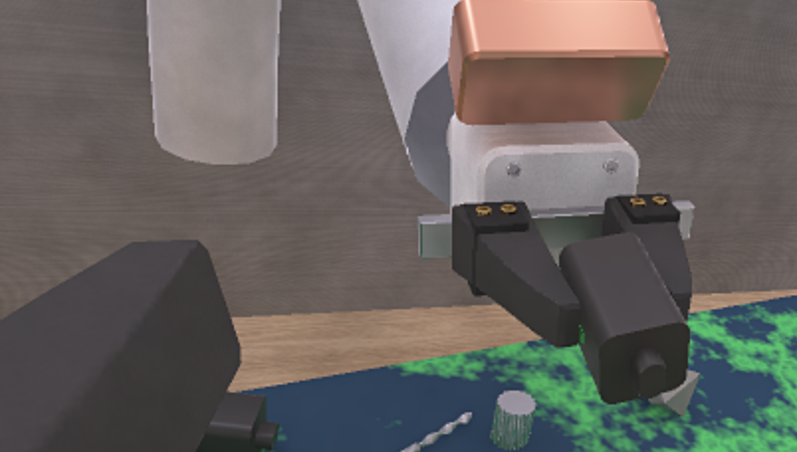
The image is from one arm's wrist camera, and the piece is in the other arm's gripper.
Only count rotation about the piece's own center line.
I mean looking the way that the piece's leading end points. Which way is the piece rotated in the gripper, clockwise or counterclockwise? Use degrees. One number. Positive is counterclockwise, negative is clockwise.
-10

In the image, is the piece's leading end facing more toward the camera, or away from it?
Toward

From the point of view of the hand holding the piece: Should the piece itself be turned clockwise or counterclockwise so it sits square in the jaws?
Counterclockwise

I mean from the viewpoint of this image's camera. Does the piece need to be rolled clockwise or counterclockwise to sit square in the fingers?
Clockwise

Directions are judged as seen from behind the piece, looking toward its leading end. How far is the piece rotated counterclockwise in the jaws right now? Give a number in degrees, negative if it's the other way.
-10
